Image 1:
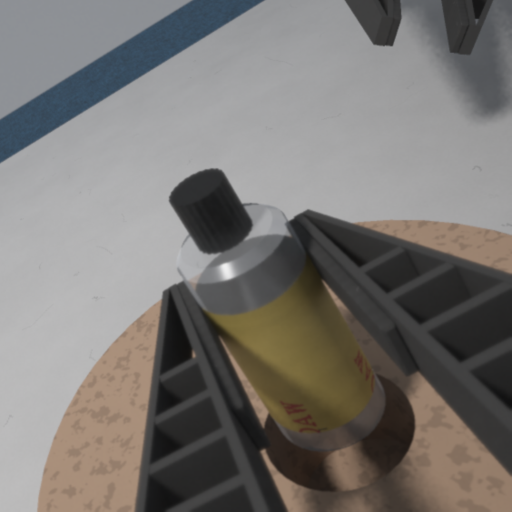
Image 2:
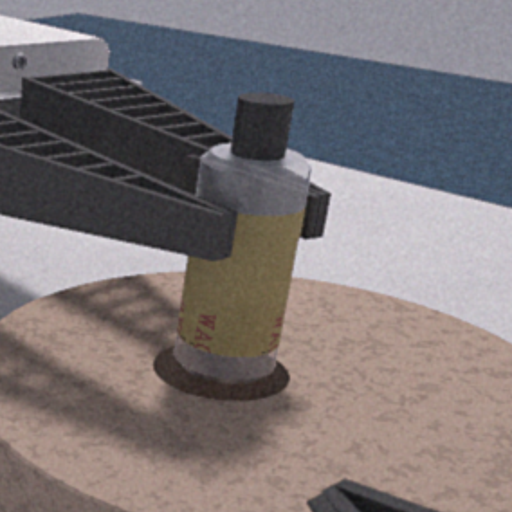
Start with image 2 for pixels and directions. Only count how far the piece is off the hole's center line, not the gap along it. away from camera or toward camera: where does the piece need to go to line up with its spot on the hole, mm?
away from camera, 1.8 mm
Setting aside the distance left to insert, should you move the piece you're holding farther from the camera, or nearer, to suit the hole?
Farther
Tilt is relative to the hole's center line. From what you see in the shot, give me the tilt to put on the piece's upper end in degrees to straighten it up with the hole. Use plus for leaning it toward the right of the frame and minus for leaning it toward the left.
-2°
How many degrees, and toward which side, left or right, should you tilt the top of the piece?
2 degrees, left
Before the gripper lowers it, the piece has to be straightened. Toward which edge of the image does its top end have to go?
Left
